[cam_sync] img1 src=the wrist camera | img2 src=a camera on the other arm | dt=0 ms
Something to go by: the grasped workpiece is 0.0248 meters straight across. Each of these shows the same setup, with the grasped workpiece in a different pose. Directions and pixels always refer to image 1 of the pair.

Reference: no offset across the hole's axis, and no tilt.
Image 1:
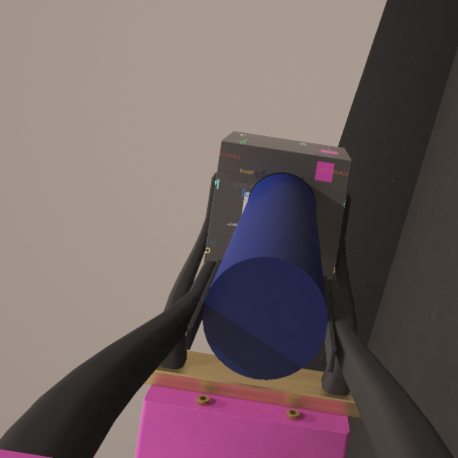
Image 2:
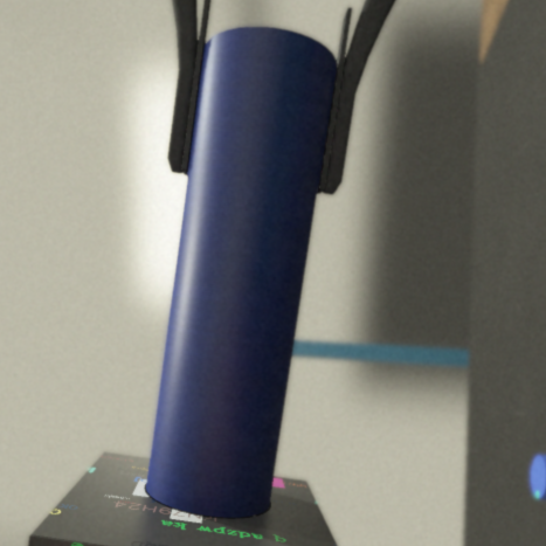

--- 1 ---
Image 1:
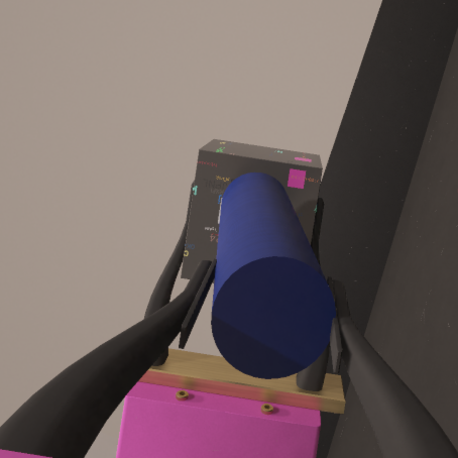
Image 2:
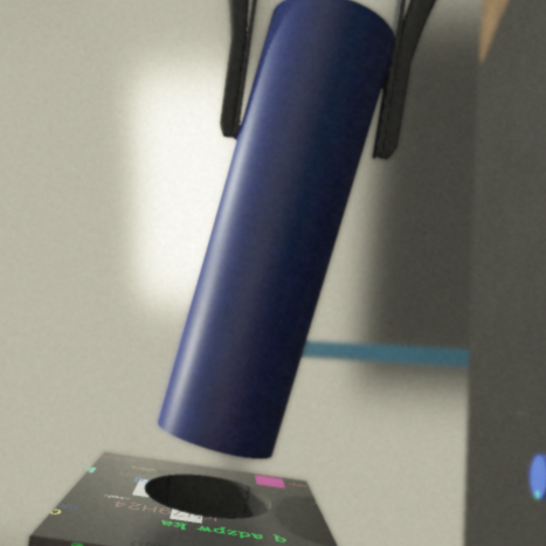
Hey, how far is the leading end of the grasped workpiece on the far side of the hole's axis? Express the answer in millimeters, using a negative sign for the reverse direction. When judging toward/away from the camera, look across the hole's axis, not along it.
-5.1

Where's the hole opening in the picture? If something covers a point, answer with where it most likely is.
(256, 212)

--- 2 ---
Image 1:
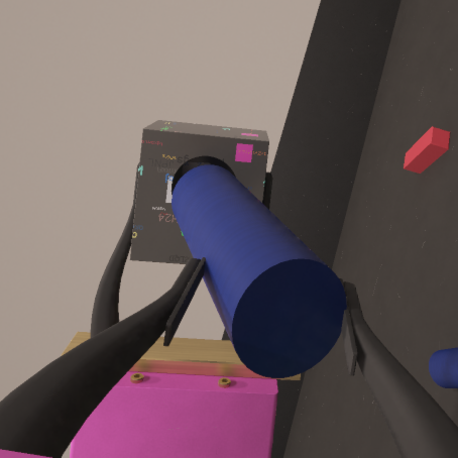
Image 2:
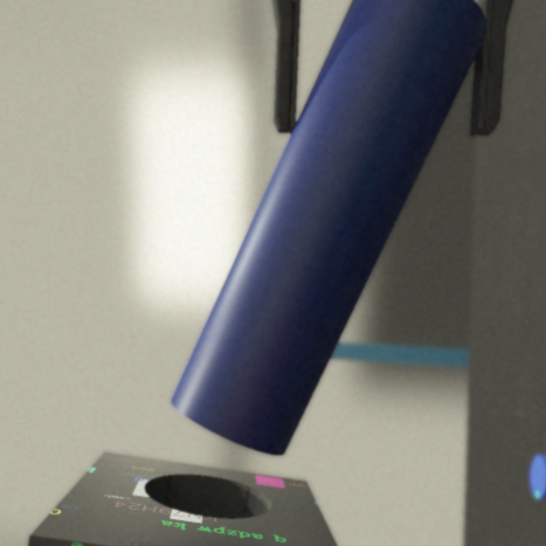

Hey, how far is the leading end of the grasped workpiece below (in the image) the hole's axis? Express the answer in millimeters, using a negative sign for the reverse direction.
0.2

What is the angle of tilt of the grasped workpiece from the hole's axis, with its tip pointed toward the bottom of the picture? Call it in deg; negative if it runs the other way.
-2.5

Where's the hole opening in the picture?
(204, 188)

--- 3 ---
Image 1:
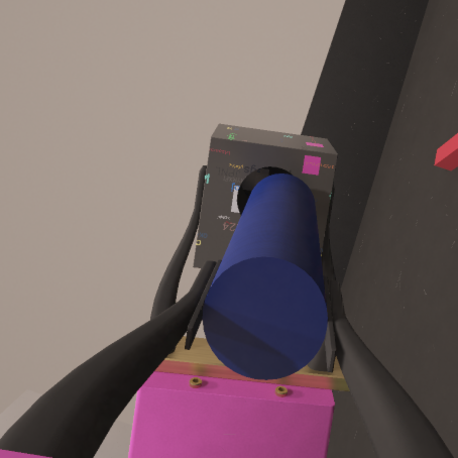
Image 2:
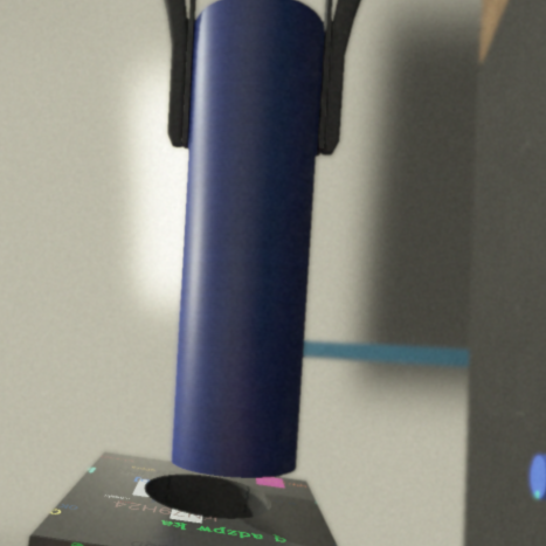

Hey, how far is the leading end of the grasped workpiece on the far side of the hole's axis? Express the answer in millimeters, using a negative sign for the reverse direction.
1.0

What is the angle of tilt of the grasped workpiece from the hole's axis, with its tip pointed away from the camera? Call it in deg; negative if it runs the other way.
3.7

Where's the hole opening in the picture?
(270, 199)
